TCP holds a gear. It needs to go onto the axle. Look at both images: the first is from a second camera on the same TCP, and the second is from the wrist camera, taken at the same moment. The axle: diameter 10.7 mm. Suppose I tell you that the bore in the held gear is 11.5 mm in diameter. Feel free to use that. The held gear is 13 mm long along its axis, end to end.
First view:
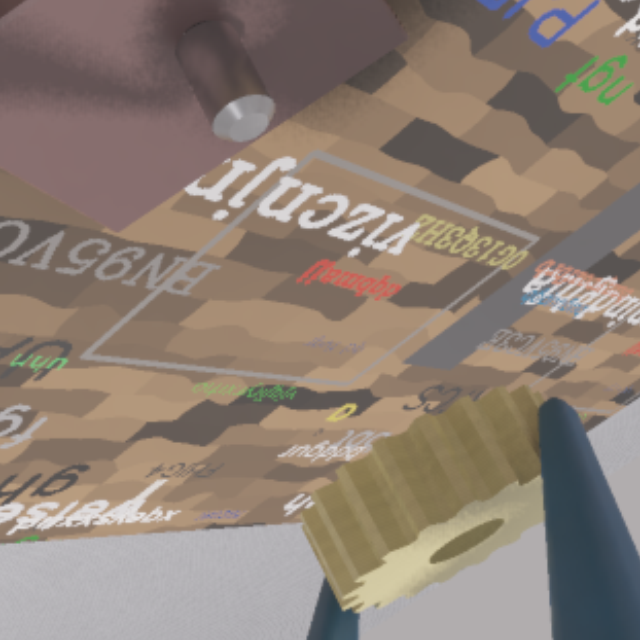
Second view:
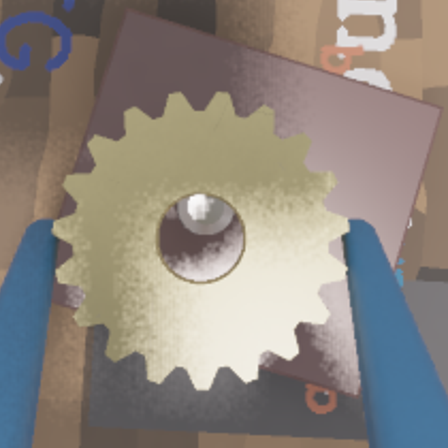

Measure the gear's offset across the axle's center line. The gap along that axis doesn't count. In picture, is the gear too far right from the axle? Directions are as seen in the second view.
No
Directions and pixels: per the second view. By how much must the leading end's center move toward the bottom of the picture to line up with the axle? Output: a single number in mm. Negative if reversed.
-5.2
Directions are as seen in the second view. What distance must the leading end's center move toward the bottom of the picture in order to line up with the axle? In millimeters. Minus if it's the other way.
-5.2
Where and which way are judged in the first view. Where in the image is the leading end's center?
(422, 462)
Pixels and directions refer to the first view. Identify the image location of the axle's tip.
(249, 127)
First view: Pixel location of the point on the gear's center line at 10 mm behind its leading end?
(457, 524)
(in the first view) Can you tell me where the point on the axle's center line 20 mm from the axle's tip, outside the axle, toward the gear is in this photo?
(300, 227)
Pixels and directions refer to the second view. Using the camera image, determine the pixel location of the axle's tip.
(206, 206)
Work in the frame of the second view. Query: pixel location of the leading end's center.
(200, 237)
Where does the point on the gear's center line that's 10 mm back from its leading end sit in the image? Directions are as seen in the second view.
(200, 238)
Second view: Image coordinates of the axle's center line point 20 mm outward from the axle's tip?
(210, 204)
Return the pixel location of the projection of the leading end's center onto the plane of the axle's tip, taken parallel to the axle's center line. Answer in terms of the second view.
(190, 234)
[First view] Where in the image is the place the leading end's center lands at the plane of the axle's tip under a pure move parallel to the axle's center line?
(238, 107)
